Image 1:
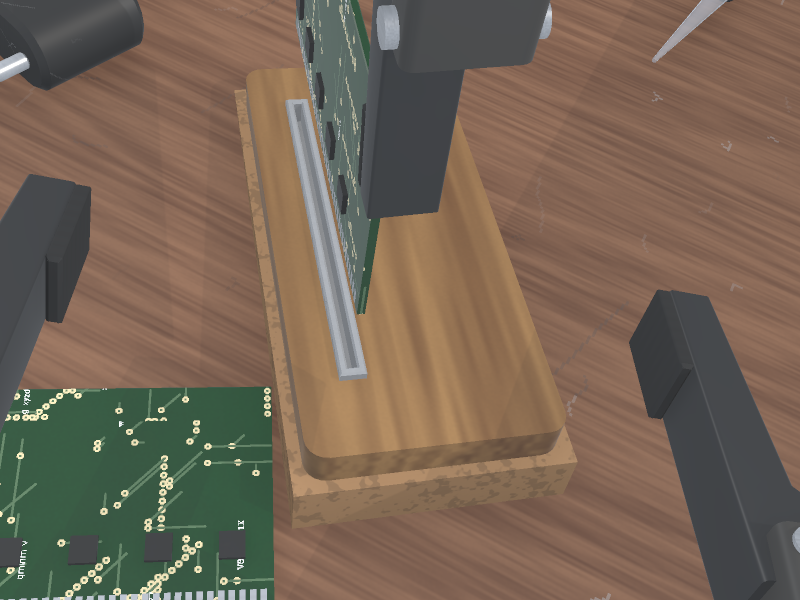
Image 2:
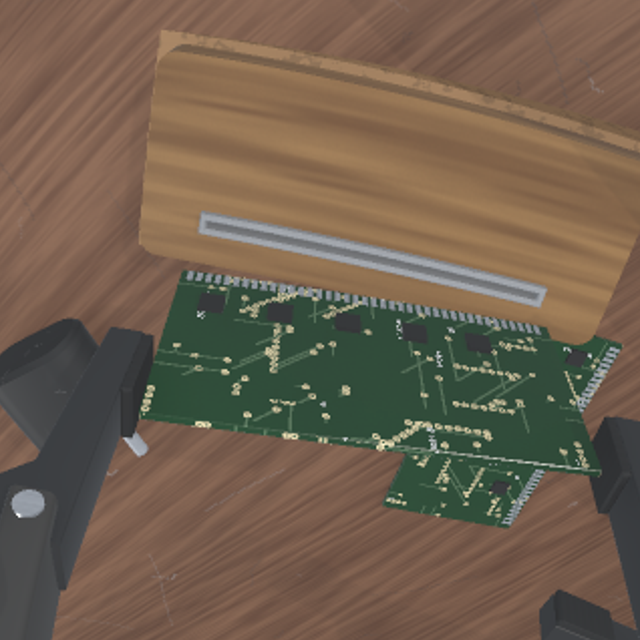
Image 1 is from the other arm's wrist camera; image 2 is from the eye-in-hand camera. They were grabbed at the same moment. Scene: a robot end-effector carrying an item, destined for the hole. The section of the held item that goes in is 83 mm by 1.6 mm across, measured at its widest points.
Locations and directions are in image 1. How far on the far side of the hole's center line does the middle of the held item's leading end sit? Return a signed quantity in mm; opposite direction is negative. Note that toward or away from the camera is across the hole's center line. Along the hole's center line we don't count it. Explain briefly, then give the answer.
Image 1: leading end at [326, 153], hole at [321, 219]
Image 2: leading end at [370, 299], hole at [374, 259]
Let g be the gap along the axis, d the offset away from image 1's camera, and s the offset to the right in image 1
s ≈ 0.0 mm
In image 1 it looks 13.9 mm out along the axis: 0.71 g + 0.71 d = 13.9
In image 2 it looks 0.0 mm across the axis (right is positive): -0.94 d + 0.33 s = 0.0
Solving: g = 19.6 mm, d = 0.0 mm
Final answer: 0.0
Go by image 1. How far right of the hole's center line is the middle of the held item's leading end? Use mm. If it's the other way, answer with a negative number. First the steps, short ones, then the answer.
Leading end at [326, 153], hole at [321, 219]
Gap along the axis ≈ 19.7 mm
Pushed straight in, it lands at [321, 219]
Its miss has a component of 0.0 px right
Scale that way ≈ 4.42 px/mm
Offset = 0.0 / 4.42 = 0.0 mm
Final answer: 0.0
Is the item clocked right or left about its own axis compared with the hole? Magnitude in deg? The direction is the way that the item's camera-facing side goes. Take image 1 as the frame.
Right, 1°
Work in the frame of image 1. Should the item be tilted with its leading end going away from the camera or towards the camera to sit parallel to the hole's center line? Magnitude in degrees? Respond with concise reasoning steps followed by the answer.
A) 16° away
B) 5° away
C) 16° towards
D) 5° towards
Leading end at [326, 153]
30 mm back along its center line: [335, 42]
If it were straight, that would be at [334, 32]
The difference has a component of 8.6 px towards the camera
At about 3.13 px/mm, that's 8.6 / 3.13 = 2.7 mm
Its back end leans asin(2.7 / 30) = 5° that way, so its leading end points away from the camera
Final answer: D
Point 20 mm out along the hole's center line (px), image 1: [326, 152]
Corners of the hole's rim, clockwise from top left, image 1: [294, 106], [302, 106], [356, 359], [346, 360]
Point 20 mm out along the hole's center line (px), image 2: [370, 300]
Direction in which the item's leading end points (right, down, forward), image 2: [-0.06, -0.65, 0.76]
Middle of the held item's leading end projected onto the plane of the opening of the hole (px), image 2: [374, 259]
